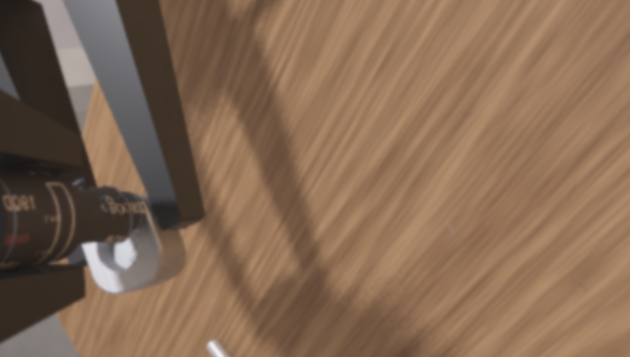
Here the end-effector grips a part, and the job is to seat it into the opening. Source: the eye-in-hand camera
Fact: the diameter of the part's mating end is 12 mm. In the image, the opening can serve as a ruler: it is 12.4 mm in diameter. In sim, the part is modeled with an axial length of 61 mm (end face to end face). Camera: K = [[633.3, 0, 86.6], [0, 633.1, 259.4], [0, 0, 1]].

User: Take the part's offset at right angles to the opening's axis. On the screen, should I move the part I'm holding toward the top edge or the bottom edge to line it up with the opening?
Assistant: bottom
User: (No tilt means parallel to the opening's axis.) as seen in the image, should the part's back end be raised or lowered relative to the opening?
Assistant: it should be raised.
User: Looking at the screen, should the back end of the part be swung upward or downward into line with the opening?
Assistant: upward
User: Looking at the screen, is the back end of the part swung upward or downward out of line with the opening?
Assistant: downward
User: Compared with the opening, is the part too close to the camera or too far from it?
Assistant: Too close
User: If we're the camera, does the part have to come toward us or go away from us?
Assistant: away from us
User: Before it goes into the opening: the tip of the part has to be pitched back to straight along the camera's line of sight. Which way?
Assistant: Away from the lens
